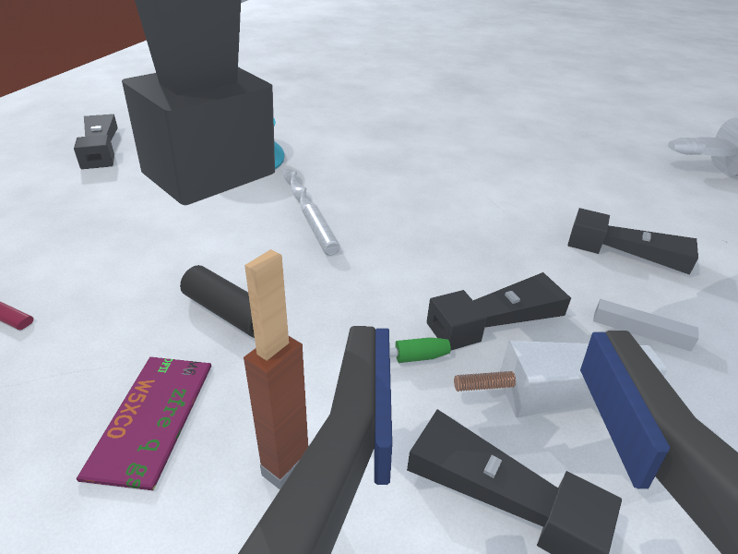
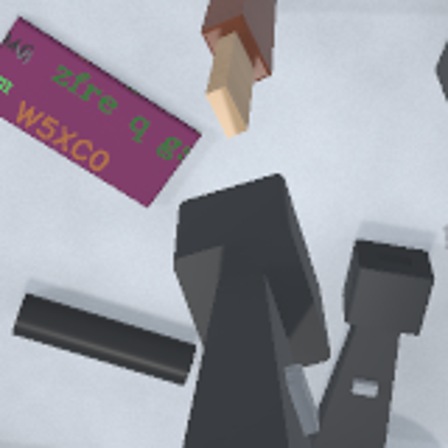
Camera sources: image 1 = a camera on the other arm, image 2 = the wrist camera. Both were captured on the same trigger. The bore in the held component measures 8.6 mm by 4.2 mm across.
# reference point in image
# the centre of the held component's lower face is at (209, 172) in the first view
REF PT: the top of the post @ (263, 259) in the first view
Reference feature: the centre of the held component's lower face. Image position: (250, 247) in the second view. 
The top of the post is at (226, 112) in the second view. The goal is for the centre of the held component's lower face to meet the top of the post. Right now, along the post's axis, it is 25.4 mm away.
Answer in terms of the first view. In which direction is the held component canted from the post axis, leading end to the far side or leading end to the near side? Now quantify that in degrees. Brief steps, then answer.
Leading end at (209, 172)
20 mm back along its center line: (196, 57)
If it were straight, that would be at (190, 55)
The difference has a component of 1.9 px to the near side
At about 1.78 px/mm, that's 1.9 / 1.78 = 1.1 mm
Its rear end leans asin(1.1 / 20) = 3° that way, so its leading end points to the far side
=> 3° to the far side

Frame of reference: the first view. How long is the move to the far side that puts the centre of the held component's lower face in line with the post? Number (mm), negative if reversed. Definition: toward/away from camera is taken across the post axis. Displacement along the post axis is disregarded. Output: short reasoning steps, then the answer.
The first view: leading end at (209, 172), post at (263, 259)
The second view: leading end at (250, 247), post at (226, 112)
Let g be the gap along the axis, d the offset away from the first view's camera, and s the offset to the right in the first view
s ≈ -8.0 mm
In the first view it looks 16.6 mm out along the axis: 0.81 g + 0.58 d + 0.02 s = 16.6
In the second view it looks 6.2 mm across the axis (right is positive): -1.0 d + 0.08 s = 6.2
Solving: g = 25.6 mm, d = -6.8 mm
=> 6.8

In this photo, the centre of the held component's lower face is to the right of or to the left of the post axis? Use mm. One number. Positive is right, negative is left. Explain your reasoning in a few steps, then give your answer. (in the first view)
Leading end at (209, 172), post at (263, 259)
Gap along the axis ≈ 25.4 mm
Pushed straight on, it lands at (228, 283)
Its miss has a component of 38.0 px left
Scale that way ≈ 4.73 px/mm
Offset = 38.0 / 4.73 = 8.0 mm
=> -8.0

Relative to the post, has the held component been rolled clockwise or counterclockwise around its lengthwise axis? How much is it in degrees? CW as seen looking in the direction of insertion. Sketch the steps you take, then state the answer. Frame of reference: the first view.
Across its leading end, its midline runs from (160, 189) to (253, 158)
Matched to the post, that would run from (164, 192) to (249, 155)
So it's rolled about 8° clockwise
=> 8° clockwise

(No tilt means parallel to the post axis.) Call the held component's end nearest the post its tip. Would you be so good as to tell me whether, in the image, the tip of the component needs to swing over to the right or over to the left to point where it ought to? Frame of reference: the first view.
It needs to swing 2° over to the right.

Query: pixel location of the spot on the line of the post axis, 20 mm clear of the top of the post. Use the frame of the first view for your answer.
(254, 178)

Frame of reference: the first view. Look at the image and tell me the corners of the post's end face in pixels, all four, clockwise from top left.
(244, 265), (270, 249), (281, 254), (255, 271)

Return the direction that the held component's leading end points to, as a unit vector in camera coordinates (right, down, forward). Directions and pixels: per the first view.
[-0.10, 0.76, 0.64]

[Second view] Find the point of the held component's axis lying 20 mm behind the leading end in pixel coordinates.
(254, 328)

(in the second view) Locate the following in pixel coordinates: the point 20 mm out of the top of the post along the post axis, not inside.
(217, 167)

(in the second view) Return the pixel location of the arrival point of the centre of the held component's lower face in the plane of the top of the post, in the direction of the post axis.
(257, 168)

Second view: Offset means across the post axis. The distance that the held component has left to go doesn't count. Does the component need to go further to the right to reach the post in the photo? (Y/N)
N

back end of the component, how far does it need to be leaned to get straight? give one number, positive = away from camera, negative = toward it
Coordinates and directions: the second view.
+2°

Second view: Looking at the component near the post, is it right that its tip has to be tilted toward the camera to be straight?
Yes
